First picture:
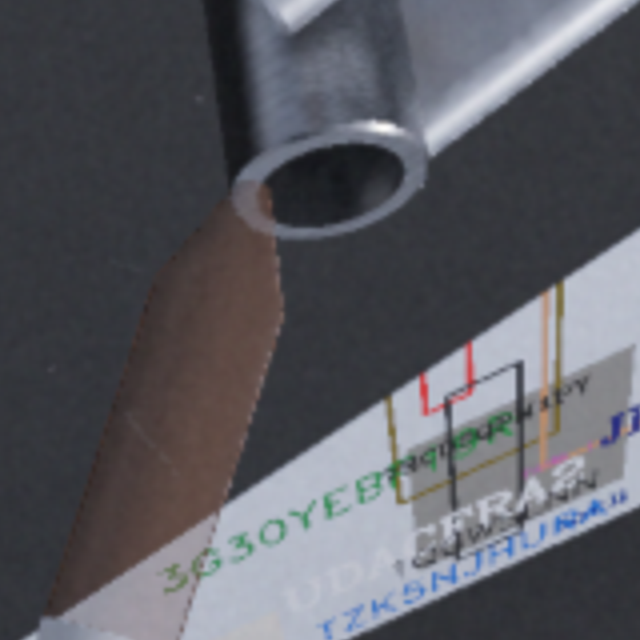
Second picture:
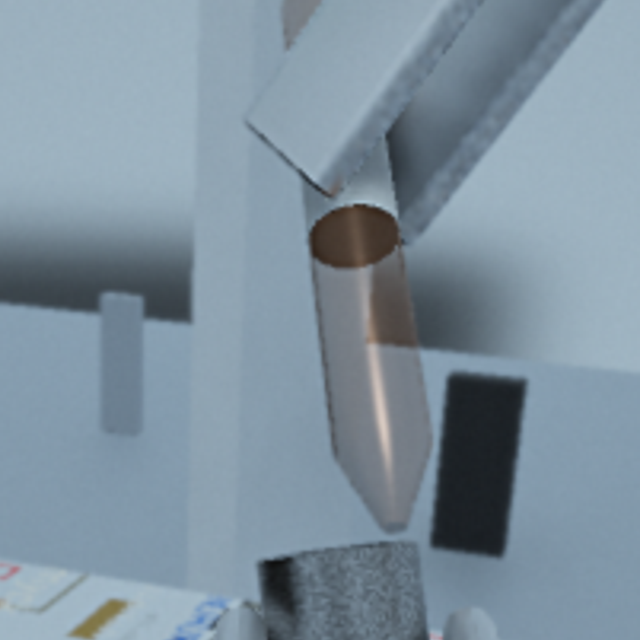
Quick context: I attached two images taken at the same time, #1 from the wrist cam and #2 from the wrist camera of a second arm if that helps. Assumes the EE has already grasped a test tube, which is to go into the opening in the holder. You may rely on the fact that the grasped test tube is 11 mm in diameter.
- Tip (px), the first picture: (253, 187)
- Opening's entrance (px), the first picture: (329, 187)
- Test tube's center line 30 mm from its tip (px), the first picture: (143, 529)
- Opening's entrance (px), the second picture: (335, 549)
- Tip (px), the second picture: (394, 528)
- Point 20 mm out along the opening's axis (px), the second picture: (311, 354)
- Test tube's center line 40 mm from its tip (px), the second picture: (353, 234)
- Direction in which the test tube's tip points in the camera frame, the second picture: [0.08, 0.90, -0.43]
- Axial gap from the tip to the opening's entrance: 1.7 mm
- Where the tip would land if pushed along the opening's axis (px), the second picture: (396, 543)
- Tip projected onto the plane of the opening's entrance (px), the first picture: (251, 170)

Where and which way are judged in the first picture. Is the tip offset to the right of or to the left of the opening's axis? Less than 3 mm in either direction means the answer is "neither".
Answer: Left

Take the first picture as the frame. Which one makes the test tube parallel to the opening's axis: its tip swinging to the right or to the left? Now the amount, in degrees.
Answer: Left, 24.8°

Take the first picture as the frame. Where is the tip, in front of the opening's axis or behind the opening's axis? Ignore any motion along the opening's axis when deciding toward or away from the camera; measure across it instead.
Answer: In front

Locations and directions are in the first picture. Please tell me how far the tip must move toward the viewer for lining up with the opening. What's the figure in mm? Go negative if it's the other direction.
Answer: -5.1

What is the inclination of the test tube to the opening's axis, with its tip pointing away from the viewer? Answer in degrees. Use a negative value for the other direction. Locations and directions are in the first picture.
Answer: -5.5

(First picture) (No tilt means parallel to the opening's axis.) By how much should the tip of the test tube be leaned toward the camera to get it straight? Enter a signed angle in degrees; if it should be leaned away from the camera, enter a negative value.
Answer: -5.5°

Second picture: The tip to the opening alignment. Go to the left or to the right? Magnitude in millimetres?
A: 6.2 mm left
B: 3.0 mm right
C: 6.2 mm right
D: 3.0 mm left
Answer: A

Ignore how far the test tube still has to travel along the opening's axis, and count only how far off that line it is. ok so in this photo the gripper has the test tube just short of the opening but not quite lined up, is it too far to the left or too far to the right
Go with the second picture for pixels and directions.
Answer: too far to the right
